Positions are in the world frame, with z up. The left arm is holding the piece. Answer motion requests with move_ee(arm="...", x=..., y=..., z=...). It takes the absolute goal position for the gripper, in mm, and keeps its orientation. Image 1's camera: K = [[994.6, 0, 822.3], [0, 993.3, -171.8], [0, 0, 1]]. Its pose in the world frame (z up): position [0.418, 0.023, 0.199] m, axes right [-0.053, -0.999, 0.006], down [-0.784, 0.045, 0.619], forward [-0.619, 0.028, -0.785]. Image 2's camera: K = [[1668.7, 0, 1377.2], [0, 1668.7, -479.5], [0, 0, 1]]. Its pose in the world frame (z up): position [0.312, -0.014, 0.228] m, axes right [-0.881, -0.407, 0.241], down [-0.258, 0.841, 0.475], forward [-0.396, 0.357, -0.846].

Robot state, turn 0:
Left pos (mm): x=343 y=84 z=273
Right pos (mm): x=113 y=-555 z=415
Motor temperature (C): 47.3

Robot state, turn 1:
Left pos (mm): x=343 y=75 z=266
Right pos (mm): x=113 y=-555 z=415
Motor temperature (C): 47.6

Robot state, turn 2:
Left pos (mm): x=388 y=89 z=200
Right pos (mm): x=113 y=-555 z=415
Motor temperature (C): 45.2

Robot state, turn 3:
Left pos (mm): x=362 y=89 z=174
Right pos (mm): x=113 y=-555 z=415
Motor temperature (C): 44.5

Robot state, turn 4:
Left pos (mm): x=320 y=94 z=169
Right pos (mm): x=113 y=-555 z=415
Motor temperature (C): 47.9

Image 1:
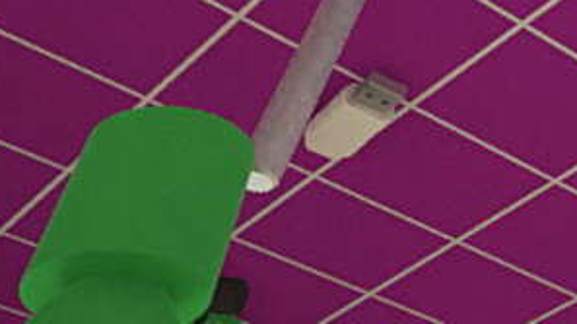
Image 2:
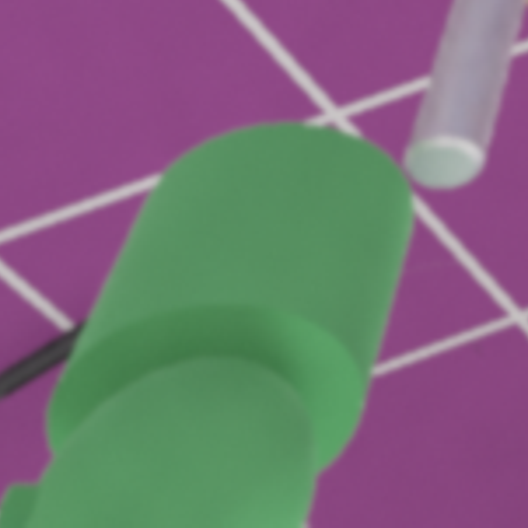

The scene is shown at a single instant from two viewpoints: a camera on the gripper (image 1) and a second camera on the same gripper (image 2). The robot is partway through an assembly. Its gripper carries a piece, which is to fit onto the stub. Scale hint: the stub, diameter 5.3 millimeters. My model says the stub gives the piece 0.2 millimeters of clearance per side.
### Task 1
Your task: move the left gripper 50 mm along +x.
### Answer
move_ee(arm="left", x=370, y=94, z=169)
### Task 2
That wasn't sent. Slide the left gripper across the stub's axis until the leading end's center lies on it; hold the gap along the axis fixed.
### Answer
move_ee(arm="left", x=311, y=89, z=169)
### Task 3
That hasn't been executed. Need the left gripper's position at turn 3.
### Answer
x=362 y=89 z=174
